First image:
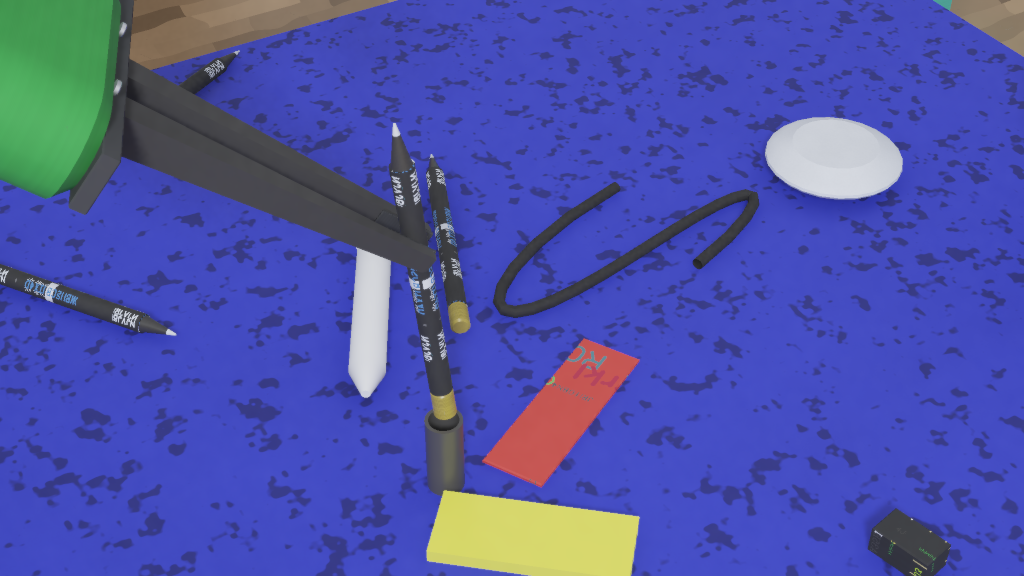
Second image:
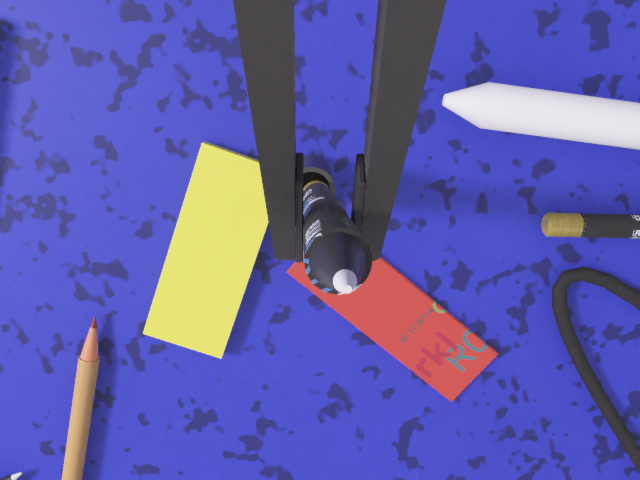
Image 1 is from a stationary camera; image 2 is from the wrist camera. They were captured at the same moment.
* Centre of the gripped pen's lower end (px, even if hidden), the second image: (316, 194)
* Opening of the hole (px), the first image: (443, 419)

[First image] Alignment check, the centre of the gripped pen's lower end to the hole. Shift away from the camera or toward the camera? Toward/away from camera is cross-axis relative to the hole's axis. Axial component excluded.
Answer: Toward

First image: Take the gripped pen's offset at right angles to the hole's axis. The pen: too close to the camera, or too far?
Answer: Too far
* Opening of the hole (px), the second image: (311, 190)
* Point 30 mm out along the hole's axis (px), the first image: (441, 362)
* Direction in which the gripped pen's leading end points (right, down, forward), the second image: [-0.03, -0.14, 0.99]
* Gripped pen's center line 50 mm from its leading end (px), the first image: (428, 315)
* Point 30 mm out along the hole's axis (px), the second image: (311, 209)
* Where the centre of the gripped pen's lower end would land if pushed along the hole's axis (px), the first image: (445, 416)
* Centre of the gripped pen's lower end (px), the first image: (445, 413)
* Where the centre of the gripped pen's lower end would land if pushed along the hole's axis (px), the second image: (316, 193)

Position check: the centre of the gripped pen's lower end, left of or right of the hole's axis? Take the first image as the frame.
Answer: Right

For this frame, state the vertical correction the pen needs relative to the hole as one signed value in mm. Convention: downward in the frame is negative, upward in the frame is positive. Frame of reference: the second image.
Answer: +1.0 mm

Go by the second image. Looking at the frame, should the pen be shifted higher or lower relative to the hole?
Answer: Higher
